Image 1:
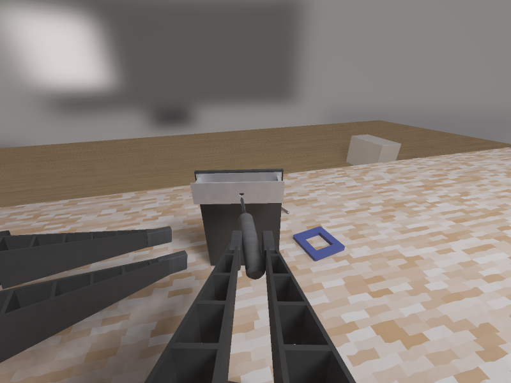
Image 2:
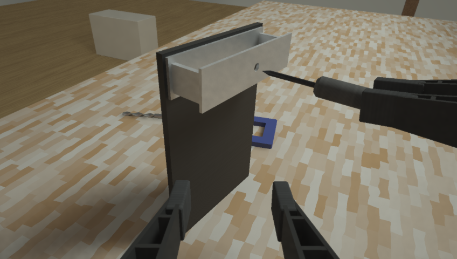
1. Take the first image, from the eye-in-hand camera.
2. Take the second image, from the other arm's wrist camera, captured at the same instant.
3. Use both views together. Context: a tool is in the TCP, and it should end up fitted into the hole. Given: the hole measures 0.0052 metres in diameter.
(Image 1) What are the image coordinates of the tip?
(241, 197)
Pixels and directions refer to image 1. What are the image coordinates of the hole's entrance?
(241, 194)
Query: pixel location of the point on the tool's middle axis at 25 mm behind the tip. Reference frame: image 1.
(244, 212)
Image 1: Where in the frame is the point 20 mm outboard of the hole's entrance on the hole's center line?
(240, 204)
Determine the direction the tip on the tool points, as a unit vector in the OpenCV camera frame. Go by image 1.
[-0.14, -0.52, 0.84]
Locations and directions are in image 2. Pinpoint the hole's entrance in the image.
(256, 67)
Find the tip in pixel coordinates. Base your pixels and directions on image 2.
(262, 71)
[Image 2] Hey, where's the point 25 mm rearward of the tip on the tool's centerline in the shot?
(302, 82)
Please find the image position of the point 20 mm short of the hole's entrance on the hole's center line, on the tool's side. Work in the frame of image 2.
(286, 75)
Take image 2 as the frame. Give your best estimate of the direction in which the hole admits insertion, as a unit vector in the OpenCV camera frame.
[-0.79, -0.35, 0.50]
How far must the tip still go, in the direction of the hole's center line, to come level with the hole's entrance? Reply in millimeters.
4.2 mm
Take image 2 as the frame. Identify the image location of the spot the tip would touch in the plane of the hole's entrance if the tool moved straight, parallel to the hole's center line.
(256, 69)
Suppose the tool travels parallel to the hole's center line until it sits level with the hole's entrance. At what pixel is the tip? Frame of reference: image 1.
(241, 195)
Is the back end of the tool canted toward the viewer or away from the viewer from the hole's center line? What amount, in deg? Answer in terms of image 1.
1° away
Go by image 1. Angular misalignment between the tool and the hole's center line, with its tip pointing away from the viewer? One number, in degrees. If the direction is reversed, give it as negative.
-1
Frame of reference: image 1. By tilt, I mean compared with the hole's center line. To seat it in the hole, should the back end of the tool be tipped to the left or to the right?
left
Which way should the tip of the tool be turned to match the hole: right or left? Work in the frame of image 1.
Right
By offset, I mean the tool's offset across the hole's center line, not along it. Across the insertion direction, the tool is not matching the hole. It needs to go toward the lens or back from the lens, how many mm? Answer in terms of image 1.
Toward the lens, 1.3 mm.
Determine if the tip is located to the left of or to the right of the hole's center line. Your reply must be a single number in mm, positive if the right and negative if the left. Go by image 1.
0.2
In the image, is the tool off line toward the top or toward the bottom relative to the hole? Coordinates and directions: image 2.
Toward the bottom
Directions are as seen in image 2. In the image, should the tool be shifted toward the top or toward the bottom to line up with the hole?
Toward the top
